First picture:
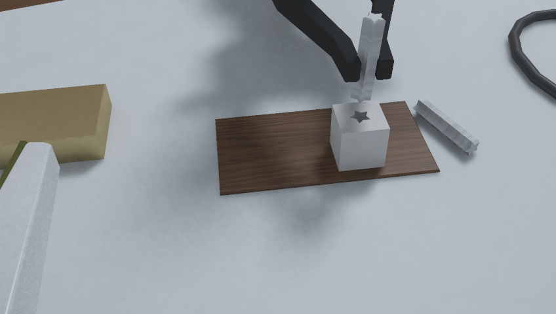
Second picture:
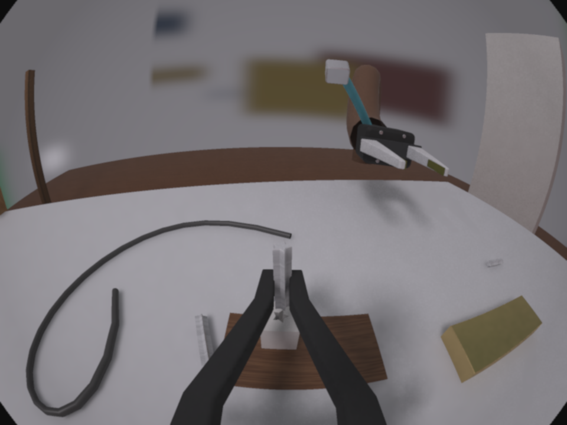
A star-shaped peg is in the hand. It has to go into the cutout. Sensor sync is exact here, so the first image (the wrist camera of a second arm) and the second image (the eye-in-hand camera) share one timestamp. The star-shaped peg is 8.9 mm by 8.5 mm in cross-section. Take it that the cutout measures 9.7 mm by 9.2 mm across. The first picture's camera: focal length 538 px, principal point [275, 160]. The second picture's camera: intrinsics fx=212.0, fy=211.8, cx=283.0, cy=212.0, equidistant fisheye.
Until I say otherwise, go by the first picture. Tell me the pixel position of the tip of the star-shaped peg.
[360, 97]
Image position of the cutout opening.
[360, 116]
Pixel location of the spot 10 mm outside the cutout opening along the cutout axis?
[362, 98]
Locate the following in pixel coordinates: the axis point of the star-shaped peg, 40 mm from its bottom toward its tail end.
[374, 17]
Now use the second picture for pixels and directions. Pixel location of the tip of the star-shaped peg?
[282, 305]
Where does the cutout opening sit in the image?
[280, 316]
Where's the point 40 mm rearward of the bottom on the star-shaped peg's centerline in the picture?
[281, 246]
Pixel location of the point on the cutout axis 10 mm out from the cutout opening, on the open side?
[280, 306]
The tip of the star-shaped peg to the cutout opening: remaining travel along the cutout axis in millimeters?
10.6 mm
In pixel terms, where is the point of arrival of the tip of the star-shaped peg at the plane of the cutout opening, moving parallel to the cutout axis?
[281, 316]
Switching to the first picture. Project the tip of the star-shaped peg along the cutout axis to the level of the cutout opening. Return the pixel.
[358, 116]
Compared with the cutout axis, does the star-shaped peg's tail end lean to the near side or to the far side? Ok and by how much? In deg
Near side, 1°
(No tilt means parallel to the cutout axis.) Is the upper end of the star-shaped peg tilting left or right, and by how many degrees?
Right, 3 degrees
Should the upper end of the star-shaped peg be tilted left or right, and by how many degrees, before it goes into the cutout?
Left, 3 degrees
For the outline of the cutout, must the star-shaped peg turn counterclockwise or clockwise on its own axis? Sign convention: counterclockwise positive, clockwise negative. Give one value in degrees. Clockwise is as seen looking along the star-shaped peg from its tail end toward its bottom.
0
